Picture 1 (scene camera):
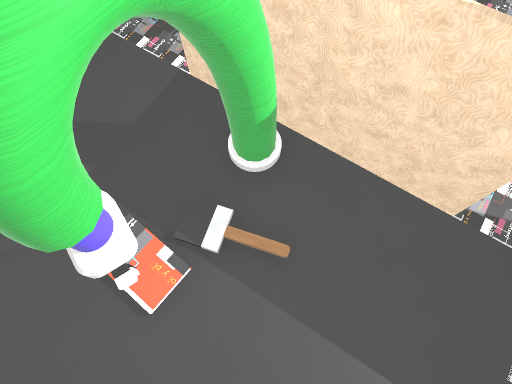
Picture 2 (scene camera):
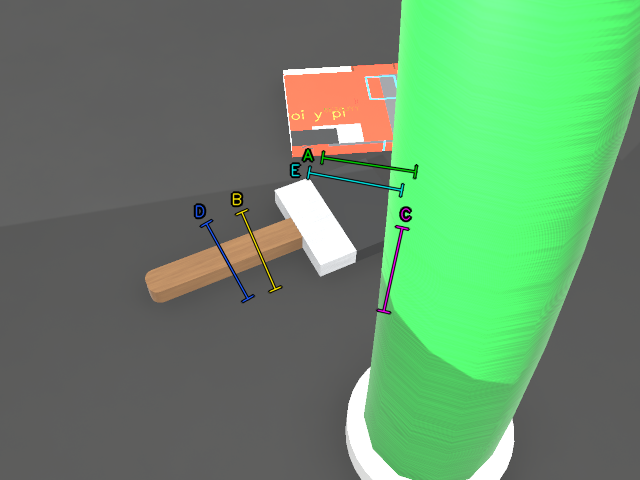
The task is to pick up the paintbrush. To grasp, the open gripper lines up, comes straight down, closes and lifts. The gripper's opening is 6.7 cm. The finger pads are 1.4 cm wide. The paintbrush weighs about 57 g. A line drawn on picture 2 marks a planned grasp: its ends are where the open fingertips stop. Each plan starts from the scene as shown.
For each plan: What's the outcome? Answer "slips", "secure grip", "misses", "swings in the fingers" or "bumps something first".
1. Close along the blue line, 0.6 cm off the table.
secure grip
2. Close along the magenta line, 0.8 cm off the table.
bumps something first
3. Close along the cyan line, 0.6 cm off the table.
slips
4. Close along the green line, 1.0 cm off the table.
slips
